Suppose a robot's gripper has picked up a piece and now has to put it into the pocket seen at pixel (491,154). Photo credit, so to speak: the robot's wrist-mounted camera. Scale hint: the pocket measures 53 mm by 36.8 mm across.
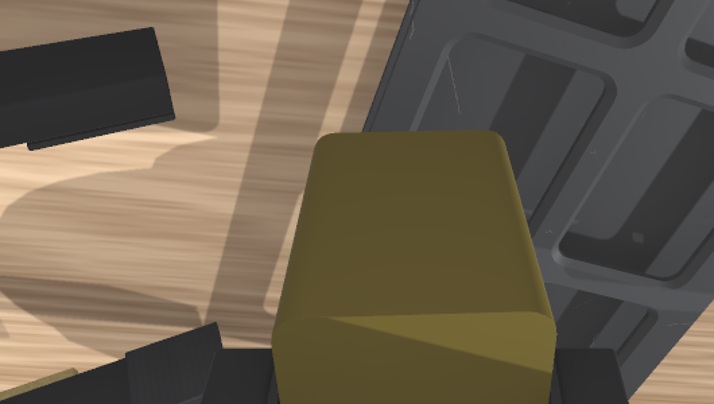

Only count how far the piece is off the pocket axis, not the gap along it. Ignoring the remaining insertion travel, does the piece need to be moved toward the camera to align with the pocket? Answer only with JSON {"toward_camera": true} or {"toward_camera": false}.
{"toward_camera": true}
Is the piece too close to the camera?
No.
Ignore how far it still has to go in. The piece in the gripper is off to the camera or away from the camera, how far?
Away from the camera, 2.1 mm.
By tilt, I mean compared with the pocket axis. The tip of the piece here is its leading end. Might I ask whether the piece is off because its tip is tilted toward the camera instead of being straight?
No
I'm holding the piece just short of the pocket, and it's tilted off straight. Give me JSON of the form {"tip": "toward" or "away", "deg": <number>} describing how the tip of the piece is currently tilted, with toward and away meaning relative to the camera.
{"tip": "away", "deg": 4.8}
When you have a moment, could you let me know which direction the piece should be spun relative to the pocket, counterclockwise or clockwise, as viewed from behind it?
Clockwise
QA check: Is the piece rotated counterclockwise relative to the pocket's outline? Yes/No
Yes
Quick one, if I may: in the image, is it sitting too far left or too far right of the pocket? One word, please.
left
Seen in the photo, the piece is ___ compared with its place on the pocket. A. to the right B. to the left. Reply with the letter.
B
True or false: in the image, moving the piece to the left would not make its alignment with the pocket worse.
False
